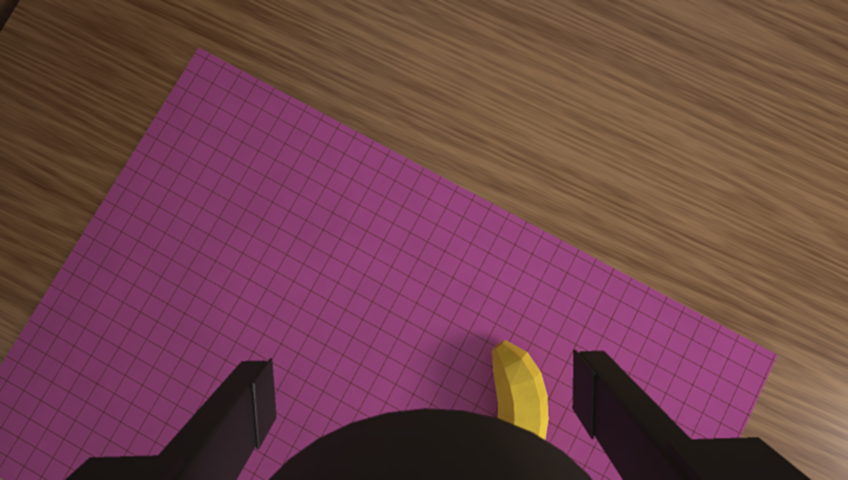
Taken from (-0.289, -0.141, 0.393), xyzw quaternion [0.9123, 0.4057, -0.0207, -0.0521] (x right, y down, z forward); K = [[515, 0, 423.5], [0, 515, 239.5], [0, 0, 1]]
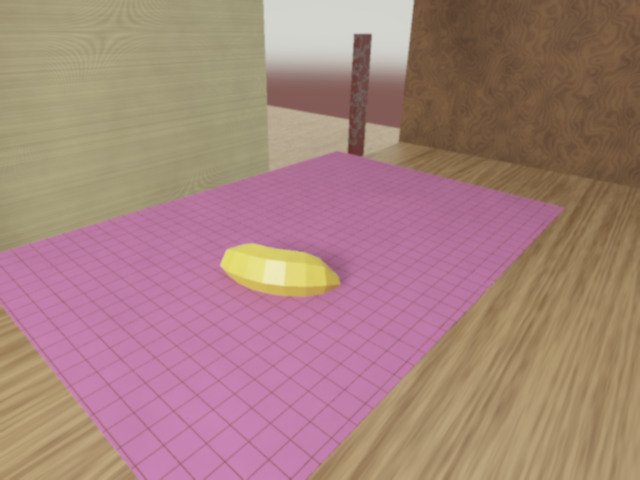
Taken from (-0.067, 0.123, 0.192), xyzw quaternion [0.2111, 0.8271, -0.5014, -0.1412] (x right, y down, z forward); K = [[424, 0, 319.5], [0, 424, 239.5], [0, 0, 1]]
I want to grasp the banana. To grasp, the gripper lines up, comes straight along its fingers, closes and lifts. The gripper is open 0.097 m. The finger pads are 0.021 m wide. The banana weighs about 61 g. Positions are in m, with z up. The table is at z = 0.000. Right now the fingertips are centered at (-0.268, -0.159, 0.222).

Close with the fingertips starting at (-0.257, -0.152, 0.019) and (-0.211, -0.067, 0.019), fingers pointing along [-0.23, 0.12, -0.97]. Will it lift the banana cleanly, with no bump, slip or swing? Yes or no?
No
